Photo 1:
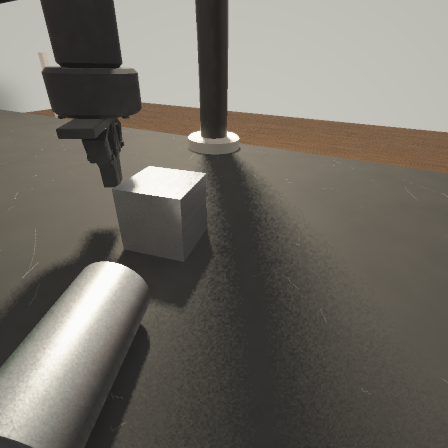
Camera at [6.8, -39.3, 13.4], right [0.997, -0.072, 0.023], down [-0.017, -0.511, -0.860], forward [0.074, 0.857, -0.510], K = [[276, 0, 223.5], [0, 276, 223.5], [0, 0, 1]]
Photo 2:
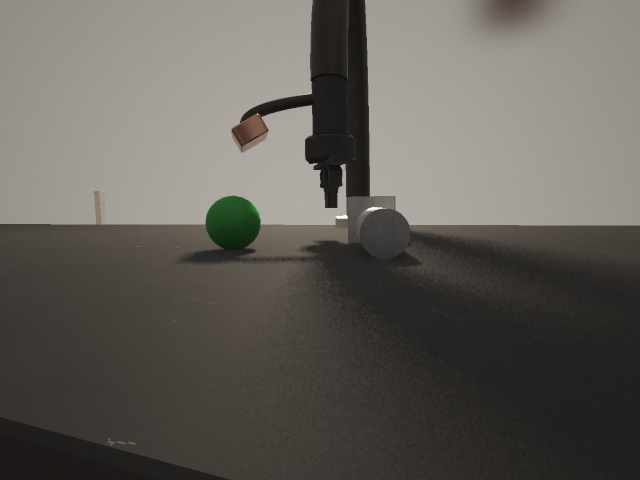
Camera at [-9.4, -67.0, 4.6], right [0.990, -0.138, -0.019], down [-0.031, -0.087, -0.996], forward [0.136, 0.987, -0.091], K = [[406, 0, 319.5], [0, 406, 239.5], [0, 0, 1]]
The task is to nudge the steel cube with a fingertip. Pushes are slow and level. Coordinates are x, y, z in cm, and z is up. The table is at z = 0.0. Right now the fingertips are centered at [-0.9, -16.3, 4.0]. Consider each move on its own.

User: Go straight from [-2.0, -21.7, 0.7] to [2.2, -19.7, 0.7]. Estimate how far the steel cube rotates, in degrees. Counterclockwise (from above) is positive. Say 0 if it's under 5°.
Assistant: 0

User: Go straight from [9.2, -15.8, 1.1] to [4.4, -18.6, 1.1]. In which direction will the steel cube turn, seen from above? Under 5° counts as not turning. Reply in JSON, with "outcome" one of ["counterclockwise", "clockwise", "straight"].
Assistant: {"outcome": "clockwise"}

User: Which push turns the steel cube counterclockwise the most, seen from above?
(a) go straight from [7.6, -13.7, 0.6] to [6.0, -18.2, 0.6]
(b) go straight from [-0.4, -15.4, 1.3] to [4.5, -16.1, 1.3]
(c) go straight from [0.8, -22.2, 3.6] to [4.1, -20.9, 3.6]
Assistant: (c)

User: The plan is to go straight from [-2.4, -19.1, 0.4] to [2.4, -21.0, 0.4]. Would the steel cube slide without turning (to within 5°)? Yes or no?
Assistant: No

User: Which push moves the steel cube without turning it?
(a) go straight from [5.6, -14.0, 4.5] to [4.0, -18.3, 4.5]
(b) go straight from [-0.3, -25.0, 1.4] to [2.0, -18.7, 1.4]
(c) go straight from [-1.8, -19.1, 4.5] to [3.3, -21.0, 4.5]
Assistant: (a)

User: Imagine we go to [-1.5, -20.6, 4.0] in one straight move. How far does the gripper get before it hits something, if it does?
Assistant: All the way
